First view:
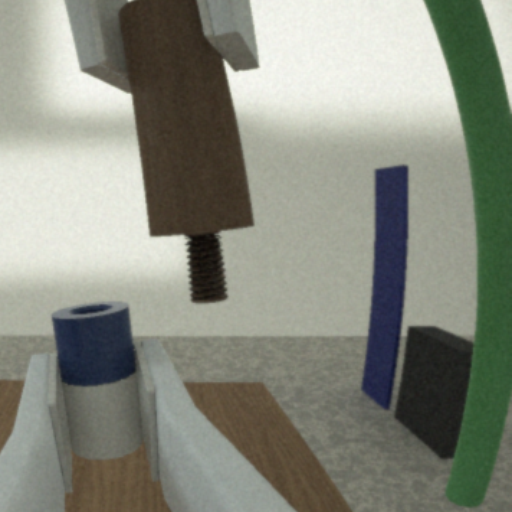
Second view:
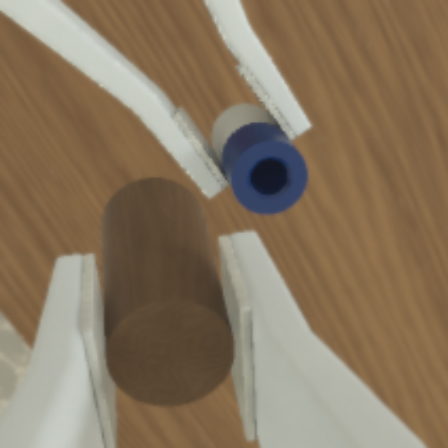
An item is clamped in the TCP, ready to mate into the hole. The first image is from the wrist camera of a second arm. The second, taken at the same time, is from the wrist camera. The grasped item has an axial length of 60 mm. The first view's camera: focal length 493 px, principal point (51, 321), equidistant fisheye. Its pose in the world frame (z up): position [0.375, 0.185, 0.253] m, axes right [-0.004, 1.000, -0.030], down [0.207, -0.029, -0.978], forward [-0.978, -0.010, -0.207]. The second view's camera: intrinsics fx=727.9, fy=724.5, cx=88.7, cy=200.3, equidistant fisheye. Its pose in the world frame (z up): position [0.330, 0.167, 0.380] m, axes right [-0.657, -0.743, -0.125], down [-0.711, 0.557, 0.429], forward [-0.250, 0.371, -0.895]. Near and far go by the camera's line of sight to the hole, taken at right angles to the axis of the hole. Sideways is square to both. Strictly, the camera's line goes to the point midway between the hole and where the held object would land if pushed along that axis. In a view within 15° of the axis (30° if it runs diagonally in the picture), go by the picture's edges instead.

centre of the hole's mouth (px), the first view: (89, 309)
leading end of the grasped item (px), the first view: (209, 299)
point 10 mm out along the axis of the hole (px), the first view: (83, 264)
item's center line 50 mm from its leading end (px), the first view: (173, 52)
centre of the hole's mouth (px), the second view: (270, 178)
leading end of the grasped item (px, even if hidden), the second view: (149, 201)
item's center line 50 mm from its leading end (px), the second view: (165, 320)
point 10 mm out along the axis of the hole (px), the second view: (279, 195)
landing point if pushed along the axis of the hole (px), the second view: (149, 199)
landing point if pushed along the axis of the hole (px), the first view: (209, 303)
